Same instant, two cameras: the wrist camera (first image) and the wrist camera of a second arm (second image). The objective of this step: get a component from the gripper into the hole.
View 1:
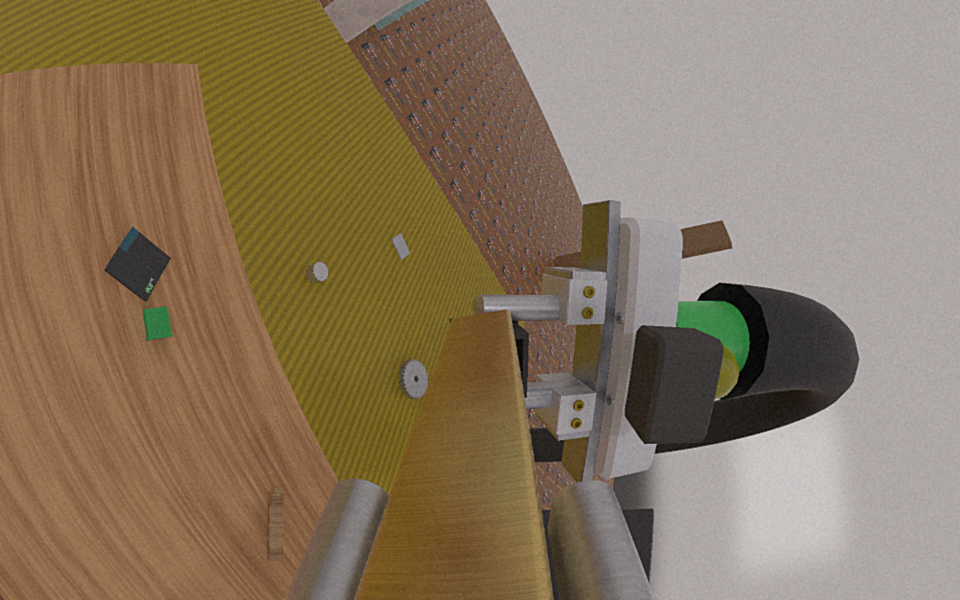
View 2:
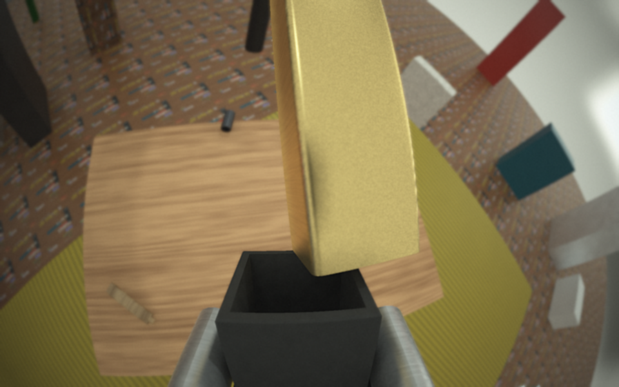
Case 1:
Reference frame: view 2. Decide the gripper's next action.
Tilt the component's tail end 6.0 degrees right and 9.9 degrees closer to the camera, pivoting on its tip. Roll it 10.8 degrees clockwise, as seen from its tail end. Shift the component 10.0 mm left and 5.2 mm closer to the camera. Then push it straight in.
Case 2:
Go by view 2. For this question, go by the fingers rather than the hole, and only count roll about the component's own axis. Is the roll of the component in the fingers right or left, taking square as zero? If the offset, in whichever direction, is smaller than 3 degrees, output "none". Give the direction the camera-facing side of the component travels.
right
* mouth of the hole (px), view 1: (494, 368)
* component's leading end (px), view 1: (485, 342)
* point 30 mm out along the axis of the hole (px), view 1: (514, 401)
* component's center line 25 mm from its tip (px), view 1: (483, 371)
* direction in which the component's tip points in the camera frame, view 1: [0.03, -0.23, 0.97]
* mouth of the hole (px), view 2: (296, 277)
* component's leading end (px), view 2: (350, 250)
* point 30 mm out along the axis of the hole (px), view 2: (292, 103)
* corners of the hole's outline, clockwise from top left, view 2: (249, 253), (342, 251), (366, 307), (229, 312)
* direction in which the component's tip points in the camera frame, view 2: [0.10, 0.99, 0.04]
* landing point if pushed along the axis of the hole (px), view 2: (349, 264)
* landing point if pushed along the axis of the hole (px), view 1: (483, 339)
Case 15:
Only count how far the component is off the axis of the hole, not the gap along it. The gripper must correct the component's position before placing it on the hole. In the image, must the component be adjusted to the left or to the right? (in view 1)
To the right
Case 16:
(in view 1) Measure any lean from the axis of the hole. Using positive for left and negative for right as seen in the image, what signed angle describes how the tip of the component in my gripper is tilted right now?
-10.5°
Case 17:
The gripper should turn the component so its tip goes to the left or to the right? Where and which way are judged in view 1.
So the tip goes to the left.
